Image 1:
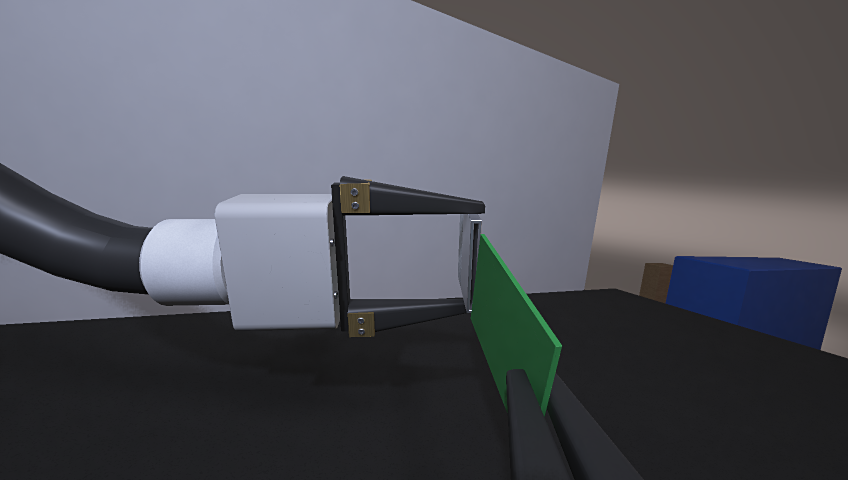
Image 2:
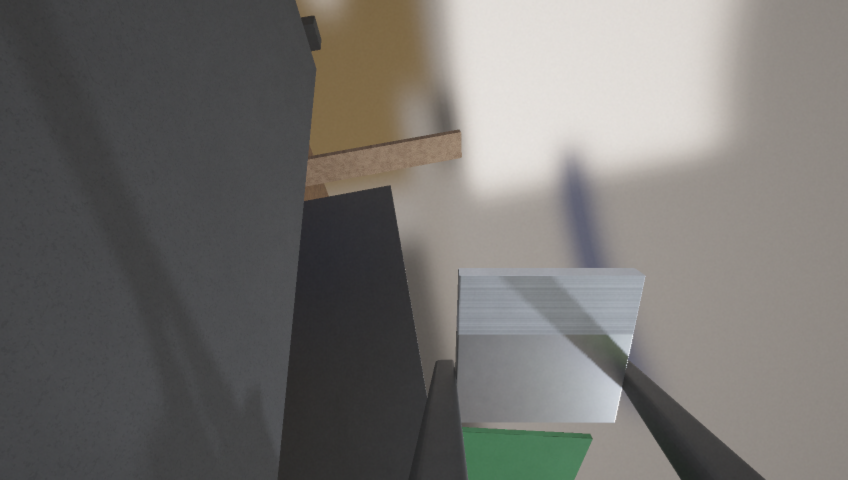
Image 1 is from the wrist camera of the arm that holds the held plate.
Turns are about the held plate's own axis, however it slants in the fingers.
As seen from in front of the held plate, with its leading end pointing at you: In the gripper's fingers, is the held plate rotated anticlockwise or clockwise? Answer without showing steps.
anticlockwise
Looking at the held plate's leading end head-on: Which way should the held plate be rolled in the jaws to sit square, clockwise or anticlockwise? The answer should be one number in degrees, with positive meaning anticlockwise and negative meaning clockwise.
-2
